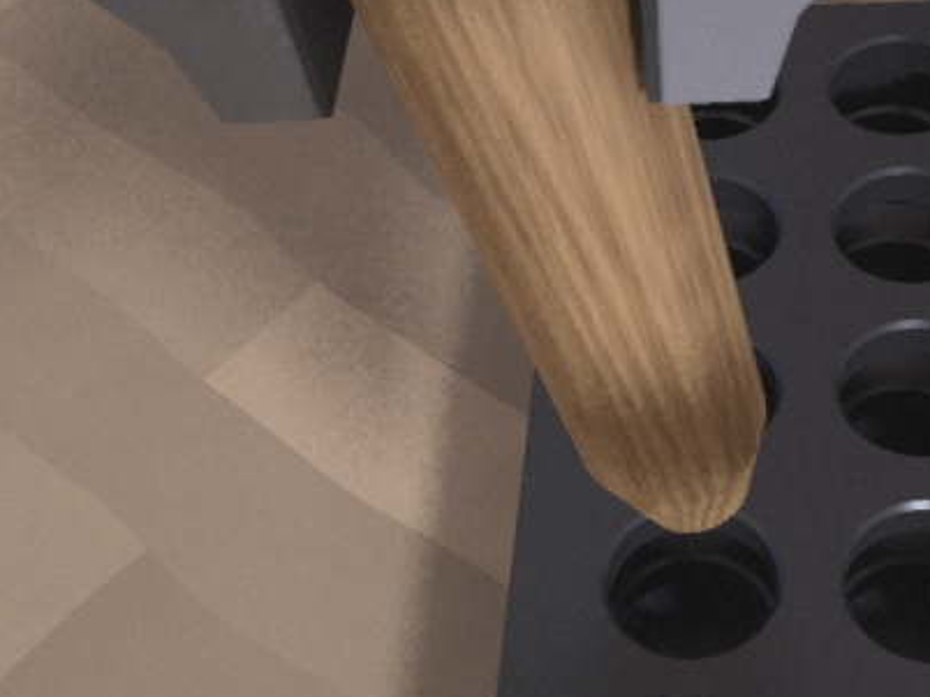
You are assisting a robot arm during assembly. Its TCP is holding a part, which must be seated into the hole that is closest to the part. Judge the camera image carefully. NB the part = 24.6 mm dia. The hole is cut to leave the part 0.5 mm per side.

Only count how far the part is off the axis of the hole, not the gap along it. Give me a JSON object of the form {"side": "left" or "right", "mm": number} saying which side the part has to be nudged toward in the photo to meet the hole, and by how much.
{"side": "left", "mm": 1}
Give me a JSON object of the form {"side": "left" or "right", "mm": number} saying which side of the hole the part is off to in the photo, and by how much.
{"side": "right", "mm": 1}
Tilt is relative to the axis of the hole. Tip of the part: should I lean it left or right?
Left.
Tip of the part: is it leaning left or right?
Right.
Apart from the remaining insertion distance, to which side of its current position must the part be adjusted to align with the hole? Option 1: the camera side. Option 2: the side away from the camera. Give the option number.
1
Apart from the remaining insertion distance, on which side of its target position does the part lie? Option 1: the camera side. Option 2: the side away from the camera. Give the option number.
2
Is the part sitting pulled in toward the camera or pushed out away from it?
Pushed out away from the camera, 5 mm.
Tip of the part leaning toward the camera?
Yes
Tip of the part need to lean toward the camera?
No
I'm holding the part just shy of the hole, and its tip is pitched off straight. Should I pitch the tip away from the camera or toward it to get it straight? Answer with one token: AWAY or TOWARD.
AWAY
